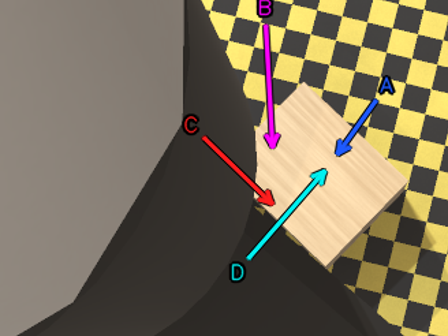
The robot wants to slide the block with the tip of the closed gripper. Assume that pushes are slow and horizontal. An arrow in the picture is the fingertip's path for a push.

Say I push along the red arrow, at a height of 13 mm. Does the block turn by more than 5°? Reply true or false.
true
